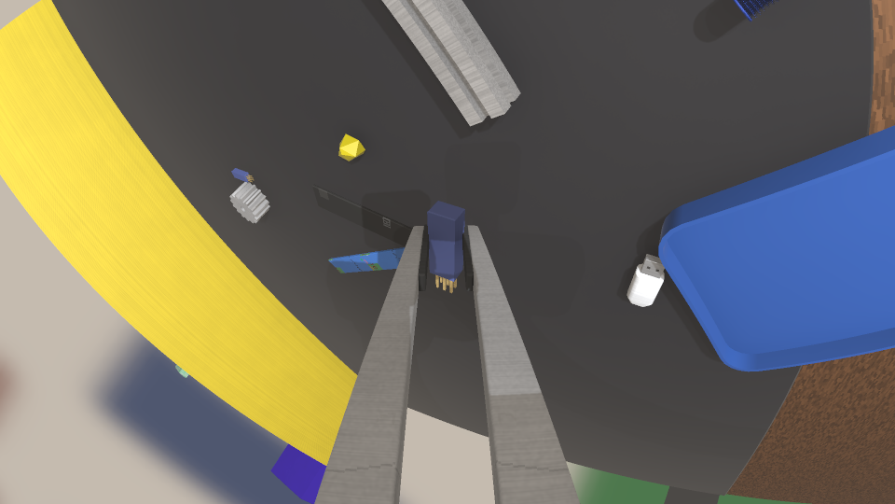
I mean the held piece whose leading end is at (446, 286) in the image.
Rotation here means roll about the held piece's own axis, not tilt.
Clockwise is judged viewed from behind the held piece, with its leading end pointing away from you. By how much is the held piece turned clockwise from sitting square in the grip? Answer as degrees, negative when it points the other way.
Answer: 28
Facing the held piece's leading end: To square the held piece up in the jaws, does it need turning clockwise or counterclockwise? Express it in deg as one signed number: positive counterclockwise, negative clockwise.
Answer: -28
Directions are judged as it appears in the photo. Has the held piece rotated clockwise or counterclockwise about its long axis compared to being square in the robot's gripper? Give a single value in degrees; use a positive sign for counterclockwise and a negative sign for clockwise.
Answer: -28
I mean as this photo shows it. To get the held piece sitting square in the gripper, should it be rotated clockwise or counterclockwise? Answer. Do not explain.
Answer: Counterclockwise
